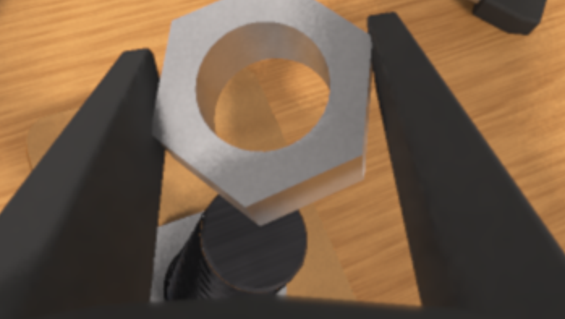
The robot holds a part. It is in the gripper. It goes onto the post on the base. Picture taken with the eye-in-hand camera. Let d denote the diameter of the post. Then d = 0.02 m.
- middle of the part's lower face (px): (274, 115)
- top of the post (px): (255, 234)
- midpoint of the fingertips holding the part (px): (265, 68)
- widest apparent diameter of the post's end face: 107 px
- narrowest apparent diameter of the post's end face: 98 px
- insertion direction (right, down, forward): [-0.25, 0.54, 0.80]
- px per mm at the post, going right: 5.6
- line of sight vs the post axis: 21.7 degrees
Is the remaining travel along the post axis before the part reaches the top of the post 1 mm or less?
no
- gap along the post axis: 13.7 mm
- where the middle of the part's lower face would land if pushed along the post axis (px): (255, 146)
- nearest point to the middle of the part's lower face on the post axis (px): (276, 208)
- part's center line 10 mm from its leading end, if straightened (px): (290, 90)
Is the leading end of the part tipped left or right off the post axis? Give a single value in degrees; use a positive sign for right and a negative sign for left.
21.1
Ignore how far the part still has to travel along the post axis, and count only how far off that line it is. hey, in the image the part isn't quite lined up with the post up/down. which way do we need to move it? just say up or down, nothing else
down
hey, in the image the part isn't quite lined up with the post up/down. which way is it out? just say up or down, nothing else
up
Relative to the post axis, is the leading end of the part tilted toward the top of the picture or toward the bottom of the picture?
up
